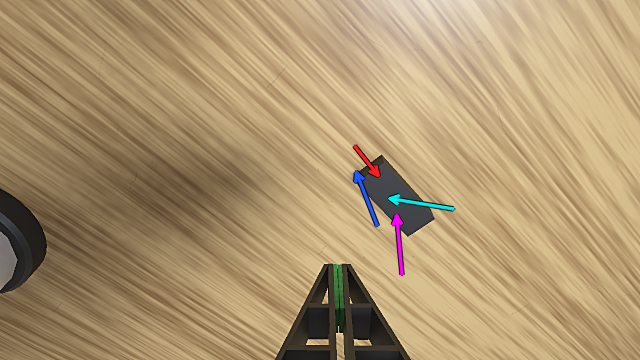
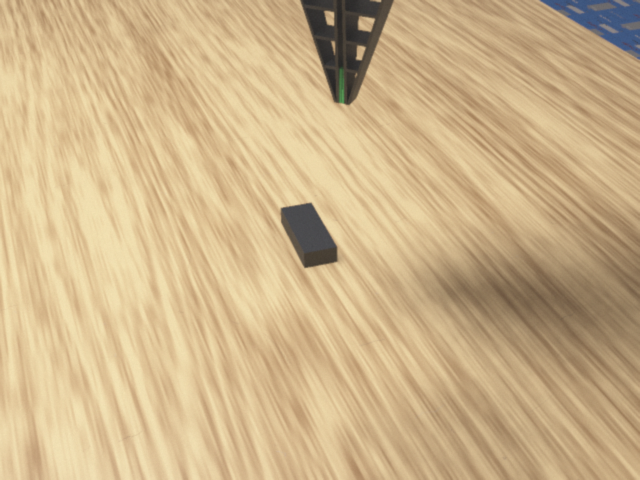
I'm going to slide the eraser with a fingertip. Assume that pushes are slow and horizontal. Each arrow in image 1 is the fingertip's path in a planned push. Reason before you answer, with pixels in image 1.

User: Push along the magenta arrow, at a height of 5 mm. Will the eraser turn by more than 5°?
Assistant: Center of mass: [395, 196]
Path: [401, 274] to [396, 215]
The line of the push goes through the center of mass.
The fingertip meets that side 58° from head-on, so it slides along it, and the force ends up right of the center of mass.
That turns it counterclockwise.
Answer: Yes.
